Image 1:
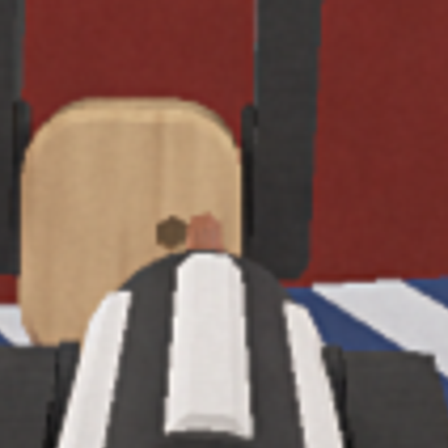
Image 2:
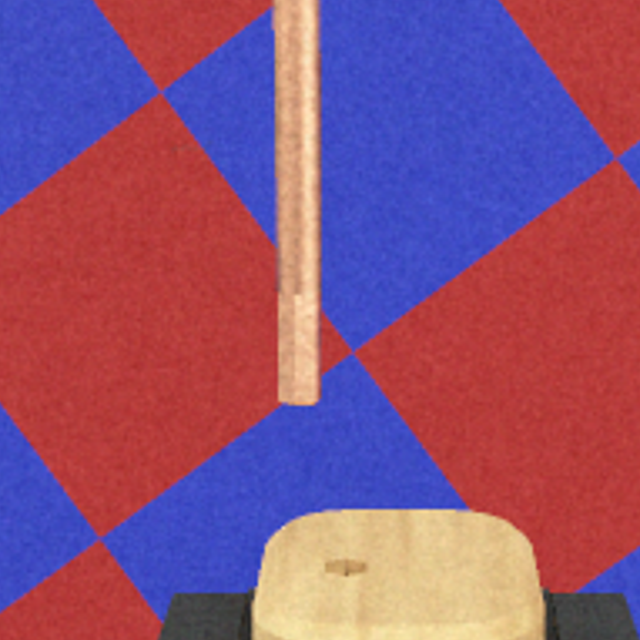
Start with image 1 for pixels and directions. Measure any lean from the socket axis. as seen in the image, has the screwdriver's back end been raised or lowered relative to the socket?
it's been lowered.
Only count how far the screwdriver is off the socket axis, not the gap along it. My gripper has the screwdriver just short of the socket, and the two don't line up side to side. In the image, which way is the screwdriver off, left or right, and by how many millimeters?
Right, 3.8 mm
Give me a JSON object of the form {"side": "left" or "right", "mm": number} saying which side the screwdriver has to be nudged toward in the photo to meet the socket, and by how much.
{"side": "left", "mm": 3.8}
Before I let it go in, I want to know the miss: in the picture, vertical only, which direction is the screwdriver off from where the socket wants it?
Up
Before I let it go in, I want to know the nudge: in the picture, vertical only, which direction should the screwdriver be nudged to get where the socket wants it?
Down
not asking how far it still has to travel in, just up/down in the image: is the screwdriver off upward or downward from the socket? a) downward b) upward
b
